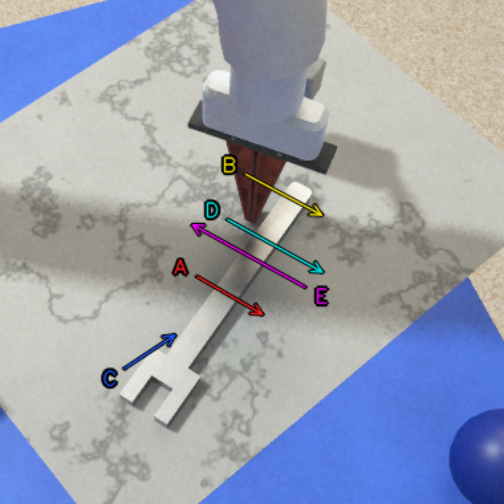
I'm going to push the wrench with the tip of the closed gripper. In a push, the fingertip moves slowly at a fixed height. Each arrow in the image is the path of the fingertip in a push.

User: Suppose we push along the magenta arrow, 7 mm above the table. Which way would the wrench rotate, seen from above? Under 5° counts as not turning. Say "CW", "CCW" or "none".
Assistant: CCW
